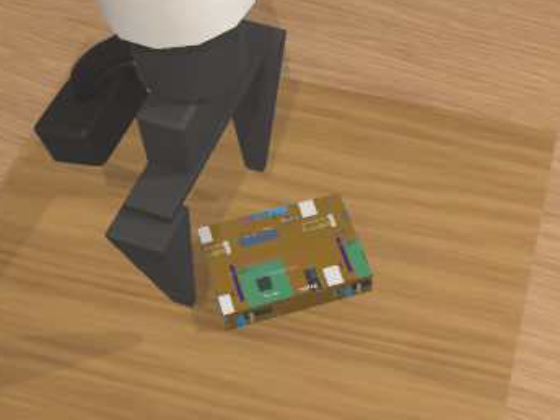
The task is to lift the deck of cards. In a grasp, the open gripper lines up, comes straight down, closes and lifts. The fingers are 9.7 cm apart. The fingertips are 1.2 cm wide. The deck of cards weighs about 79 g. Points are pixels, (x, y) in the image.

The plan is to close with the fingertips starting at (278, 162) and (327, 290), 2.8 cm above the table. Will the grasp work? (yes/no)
no
